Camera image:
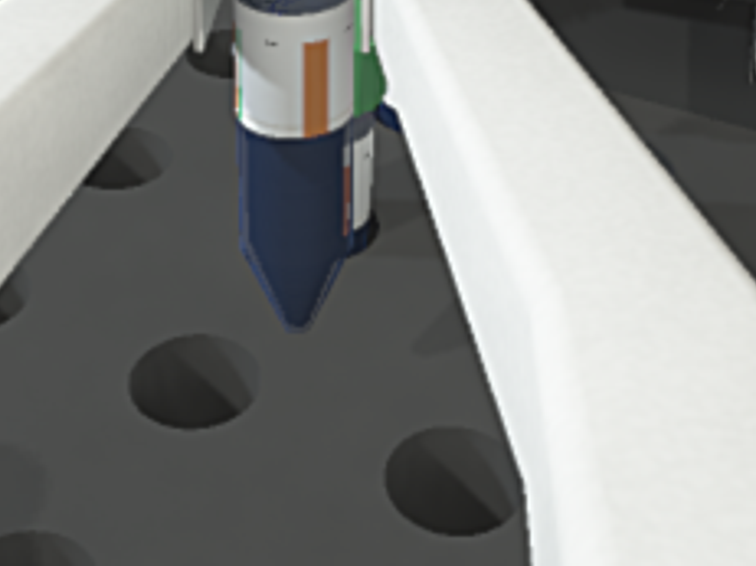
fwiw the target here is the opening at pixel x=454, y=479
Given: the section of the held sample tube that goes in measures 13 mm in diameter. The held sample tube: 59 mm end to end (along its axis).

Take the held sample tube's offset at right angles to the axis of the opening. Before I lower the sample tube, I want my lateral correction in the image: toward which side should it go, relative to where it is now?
The right.
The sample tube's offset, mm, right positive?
-19.4 mm
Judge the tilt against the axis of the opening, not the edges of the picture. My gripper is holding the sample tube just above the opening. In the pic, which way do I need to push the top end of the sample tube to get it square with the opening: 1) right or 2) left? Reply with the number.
1
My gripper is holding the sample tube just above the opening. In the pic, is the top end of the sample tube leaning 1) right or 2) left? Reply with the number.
2
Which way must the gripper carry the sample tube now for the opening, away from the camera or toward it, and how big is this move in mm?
Toward the camera, 8.4 mm.
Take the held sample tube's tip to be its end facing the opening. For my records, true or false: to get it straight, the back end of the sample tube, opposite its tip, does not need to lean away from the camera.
True
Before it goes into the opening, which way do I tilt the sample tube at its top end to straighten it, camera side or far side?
Camera side
